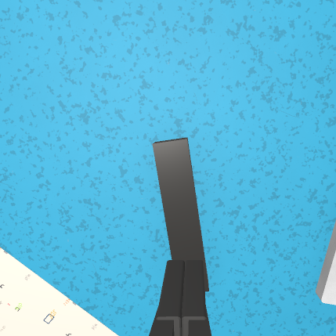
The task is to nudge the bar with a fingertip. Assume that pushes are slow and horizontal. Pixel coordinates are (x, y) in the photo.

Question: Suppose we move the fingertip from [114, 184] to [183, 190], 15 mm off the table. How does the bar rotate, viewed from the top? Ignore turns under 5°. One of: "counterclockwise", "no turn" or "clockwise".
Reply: clockwise
